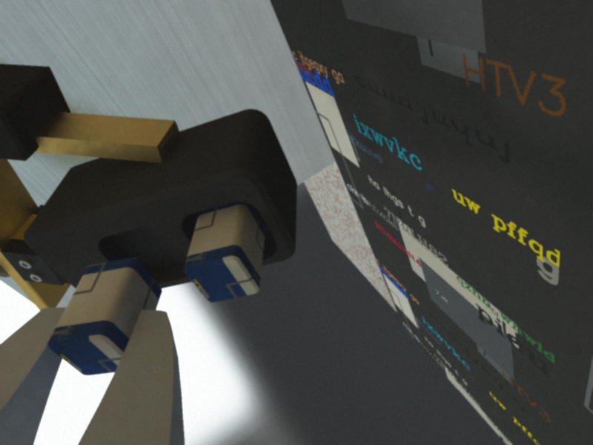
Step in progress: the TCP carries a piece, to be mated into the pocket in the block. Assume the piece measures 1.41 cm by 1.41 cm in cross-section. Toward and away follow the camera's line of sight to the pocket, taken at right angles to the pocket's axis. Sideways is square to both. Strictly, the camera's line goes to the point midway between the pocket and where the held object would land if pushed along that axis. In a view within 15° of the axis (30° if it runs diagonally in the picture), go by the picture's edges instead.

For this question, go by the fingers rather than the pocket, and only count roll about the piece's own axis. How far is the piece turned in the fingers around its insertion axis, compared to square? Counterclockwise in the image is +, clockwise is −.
17°
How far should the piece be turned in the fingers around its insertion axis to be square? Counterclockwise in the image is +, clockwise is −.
-17°
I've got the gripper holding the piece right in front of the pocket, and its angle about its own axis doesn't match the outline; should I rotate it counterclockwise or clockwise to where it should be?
Rotate it 4° counterclockwise.
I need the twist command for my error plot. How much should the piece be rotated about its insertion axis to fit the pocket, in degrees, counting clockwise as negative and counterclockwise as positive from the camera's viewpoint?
4°
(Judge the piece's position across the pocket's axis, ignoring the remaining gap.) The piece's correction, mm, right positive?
2.9 mm
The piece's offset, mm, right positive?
-2.9 mm
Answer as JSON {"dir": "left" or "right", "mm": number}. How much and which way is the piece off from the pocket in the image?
{"dir": "left", "mm": 2.9}
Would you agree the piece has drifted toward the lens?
Yes
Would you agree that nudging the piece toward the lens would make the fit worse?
Yes
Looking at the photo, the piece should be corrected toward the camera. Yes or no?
No
